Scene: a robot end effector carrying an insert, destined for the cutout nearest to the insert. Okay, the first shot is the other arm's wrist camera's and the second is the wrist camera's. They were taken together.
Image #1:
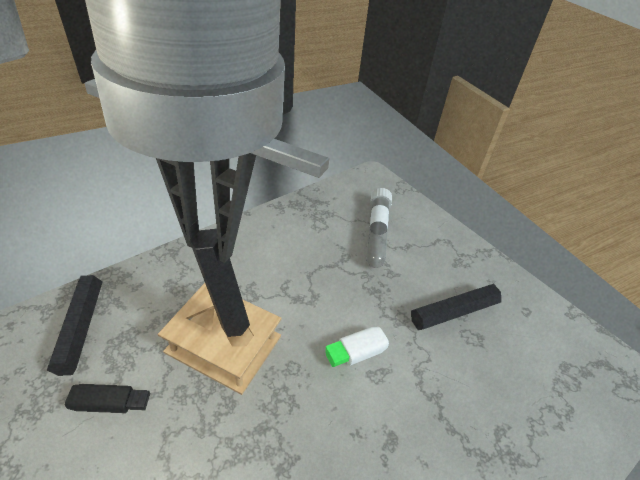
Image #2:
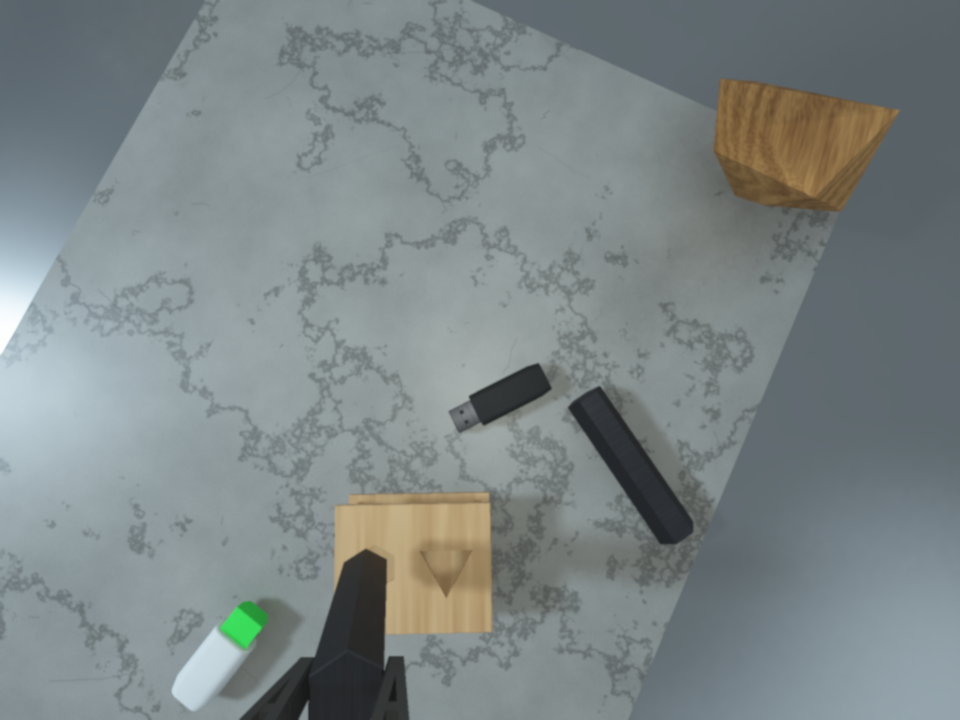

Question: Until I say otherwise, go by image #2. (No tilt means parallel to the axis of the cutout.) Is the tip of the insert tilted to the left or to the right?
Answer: The tip is tilted to the left.
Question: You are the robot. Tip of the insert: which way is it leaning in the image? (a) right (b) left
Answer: b
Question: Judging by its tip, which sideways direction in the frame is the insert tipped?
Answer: Left
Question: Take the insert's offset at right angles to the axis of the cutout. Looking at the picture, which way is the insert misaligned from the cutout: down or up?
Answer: Up
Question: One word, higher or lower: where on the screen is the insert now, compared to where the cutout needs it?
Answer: higher
